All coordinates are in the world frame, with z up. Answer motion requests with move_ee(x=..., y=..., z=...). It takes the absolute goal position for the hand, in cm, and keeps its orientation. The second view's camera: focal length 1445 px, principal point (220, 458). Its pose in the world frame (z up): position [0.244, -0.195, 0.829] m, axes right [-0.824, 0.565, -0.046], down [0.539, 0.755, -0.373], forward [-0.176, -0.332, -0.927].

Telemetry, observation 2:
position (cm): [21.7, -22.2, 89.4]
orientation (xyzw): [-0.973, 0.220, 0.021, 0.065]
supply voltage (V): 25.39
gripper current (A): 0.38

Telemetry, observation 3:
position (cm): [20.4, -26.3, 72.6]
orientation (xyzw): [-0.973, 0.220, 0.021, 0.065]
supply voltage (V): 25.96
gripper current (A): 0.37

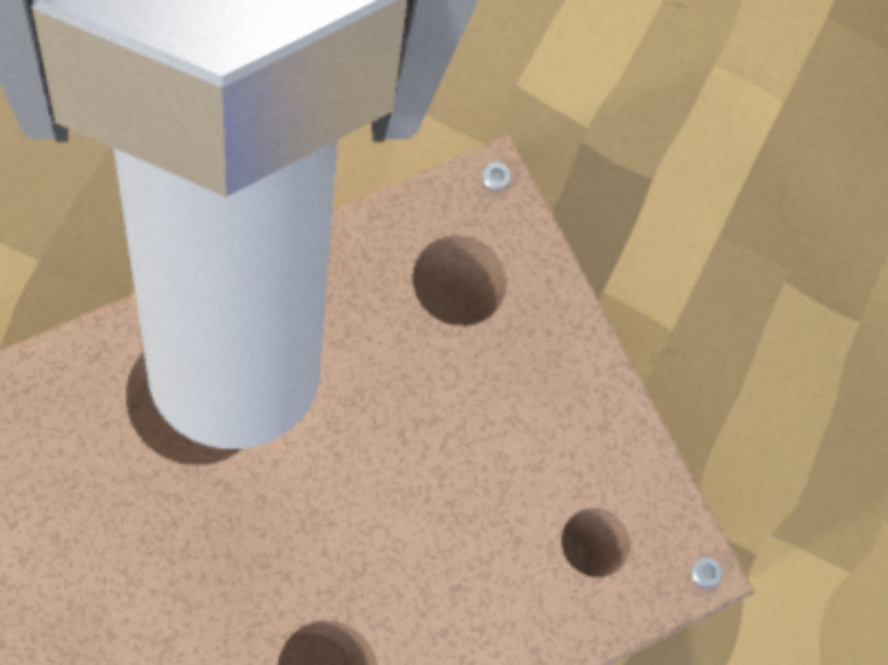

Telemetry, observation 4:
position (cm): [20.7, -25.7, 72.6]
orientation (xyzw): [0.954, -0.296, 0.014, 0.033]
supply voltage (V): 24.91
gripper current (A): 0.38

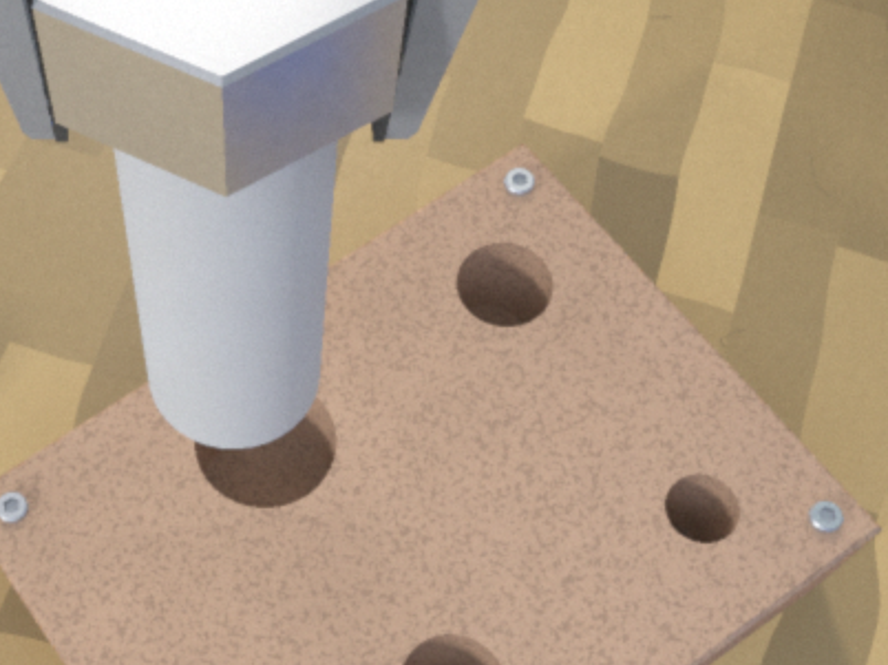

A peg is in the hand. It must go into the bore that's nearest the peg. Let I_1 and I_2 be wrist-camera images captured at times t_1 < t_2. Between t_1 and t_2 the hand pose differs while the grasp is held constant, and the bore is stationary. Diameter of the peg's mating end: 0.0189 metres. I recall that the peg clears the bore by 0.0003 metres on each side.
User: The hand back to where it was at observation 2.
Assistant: move_ee(x=21.7, y=-22.2, z=89.4)

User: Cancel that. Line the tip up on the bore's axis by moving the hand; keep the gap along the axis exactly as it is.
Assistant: move_ee(x=20.0, y=-26.2, z=72.6)

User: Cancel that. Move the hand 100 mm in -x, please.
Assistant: move_ee(x=10.7, y=-25.7, z=72.6)
